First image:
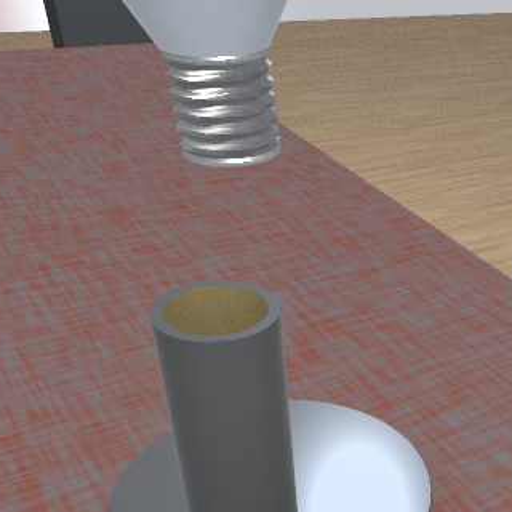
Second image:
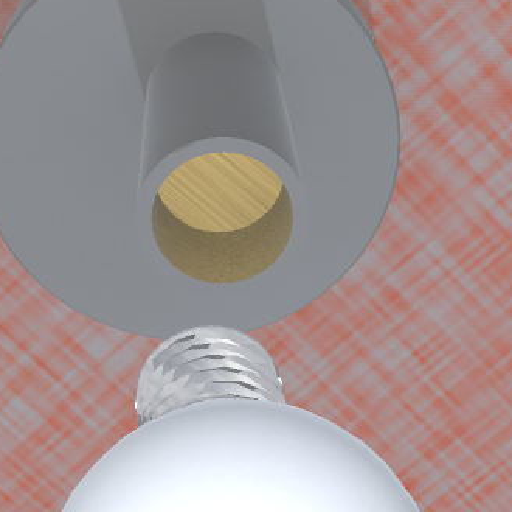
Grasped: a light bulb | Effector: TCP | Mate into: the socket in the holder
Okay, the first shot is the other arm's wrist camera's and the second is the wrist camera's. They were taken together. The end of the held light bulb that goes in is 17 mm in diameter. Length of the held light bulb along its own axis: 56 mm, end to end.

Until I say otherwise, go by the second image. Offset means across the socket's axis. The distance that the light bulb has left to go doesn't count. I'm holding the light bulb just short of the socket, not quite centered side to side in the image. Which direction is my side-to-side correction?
Rightward.
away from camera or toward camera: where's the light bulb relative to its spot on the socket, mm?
away from camera, 10.0 mm
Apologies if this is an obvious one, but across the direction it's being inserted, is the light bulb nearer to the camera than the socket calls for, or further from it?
further
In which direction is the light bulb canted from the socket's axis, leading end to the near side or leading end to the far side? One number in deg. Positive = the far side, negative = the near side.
-0.1
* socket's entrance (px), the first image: (216, 309)
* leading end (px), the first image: (233, 152)
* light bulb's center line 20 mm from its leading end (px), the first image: (211, 23)
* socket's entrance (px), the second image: (222, 218)
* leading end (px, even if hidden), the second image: (208, 387)
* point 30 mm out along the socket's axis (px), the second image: (229, 326)
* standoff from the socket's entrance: 25.5 mm
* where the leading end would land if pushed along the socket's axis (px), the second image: (205, 290)
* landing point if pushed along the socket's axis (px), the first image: (247, 285)
